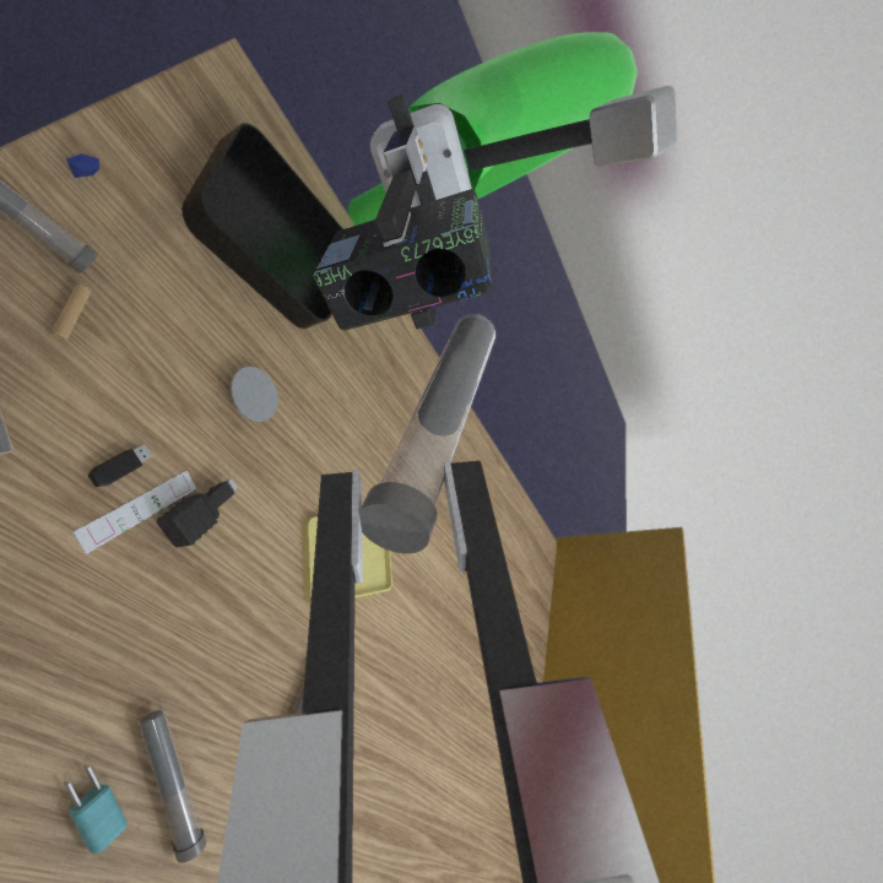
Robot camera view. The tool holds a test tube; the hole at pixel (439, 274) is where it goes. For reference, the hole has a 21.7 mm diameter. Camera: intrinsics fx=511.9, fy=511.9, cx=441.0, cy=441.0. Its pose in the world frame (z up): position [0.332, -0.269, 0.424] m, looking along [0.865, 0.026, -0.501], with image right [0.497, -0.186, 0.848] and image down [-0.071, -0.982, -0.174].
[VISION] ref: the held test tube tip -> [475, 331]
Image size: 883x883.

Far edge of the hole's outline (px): [439, 297]
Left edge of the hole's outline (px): [415, 272]

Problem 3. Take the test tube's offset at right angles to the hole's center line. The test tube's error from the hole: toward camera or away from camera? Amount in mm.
Away from camera, 18 mm.
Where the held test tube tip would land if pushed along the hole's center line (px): [475, 313]

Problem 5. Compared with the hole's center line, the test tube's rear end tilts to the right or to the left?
Left

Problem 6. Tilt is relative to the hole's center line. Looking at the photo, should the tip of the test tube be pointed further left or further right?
It should be pointed further left.
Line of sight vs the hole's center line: 24°

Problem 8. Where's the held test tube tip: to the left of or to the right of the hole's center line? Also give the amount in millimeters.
17 mm right

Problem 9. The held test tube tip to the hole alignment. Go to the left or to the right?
Left

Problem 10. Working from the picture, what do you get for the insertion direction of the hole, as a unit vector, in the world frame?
[0.71, 0.67, -0.21]
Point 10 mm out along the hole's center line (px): [438, 284]

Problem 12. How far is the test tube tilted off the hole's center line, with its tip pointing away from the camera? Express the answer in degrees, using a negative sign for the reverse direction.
-1
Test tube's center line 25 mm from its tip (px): [462, 362]

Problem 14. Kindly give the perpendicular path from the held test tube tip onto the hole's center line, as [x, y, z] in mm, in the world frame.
[-17.3, 16.7, -5.5]
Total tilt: 12°
